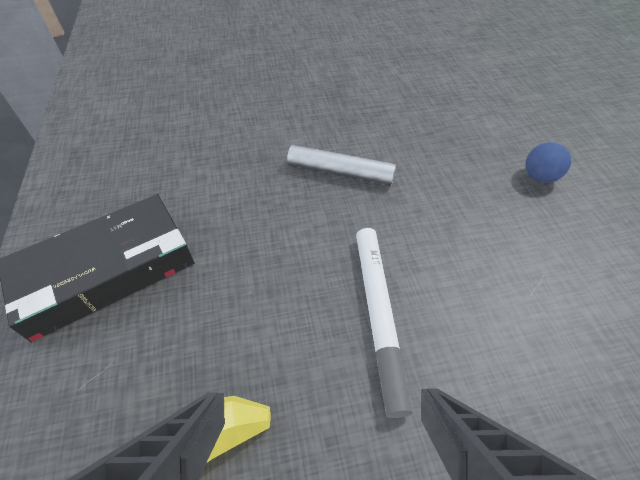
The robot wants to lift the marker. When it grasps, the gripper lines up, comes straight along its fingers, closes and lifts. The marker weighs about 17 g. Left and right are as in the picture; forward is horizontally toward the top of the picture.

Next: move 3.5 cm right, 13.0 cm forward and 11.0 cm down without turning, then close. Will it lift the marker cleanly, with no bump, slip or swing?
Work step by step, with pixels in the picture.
Open fingertips: (323, 271) and (414, 270)
Their height above the table: 0.9 cm
Way in: clear.
The fingers overlap it by 1.4 cm from their tips.
Width at the pads: 1.5 cm
Once gripped, the pads press on it about 10° from head-on.
Weight: about 17 g
Center of mass: (380, 311)
The pads can hold that.
Answer: Yes

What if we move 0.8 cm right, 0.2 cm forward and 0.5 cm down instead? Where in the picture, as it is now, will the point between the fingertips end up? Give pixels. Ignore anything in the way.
(343, 405)

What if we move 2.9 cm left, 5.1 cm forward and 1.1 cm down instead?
(257, 295)

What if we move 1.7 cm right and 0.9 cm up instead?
(374, 398)

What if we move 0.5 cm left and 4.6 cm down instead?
(311, 437)

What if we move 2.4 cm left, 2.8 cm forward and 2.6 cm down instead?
(269, 358)

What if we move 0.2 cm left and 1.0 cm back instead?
(317, 436)

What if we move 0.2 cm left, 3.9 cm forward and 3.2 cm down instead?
(318, 339)

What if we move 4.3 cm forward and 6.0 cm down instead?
(322, 354)
